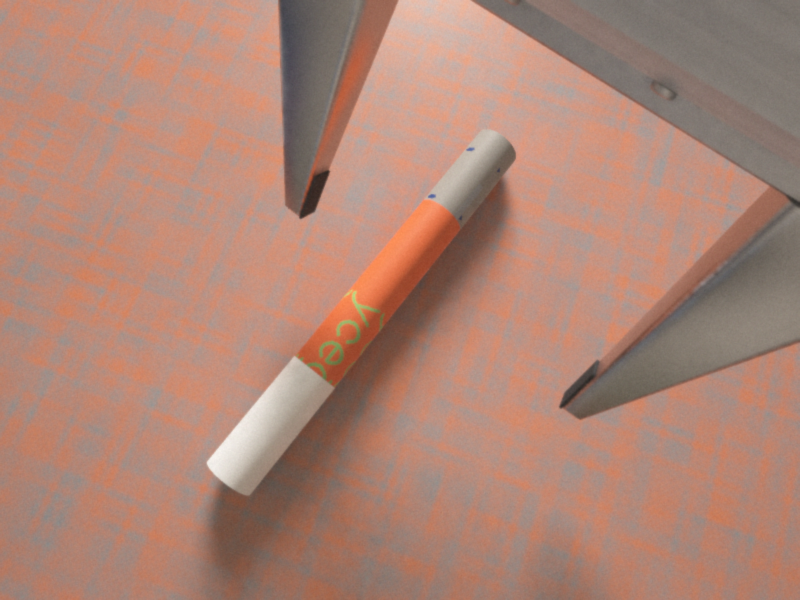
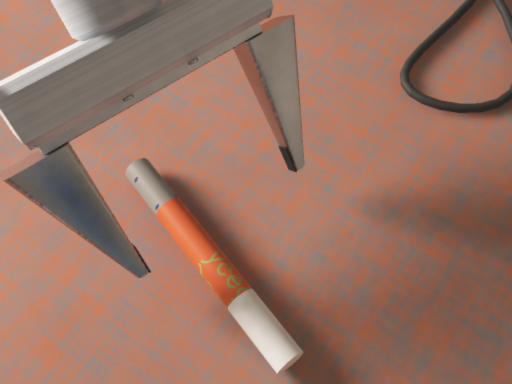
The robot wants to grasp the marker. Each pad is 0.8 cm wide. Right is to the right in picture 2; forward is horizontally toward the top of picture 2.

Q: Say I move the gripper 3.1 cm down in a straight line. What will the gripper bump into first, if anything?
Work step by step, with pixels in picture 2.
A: Path of the gripper's tip: (224, 218) to (226, 243)
Height above the table: 2.3 cm to -0.8 cm
After 2.1 cm, a finger hits the table at (287, 189).
Answer: The table
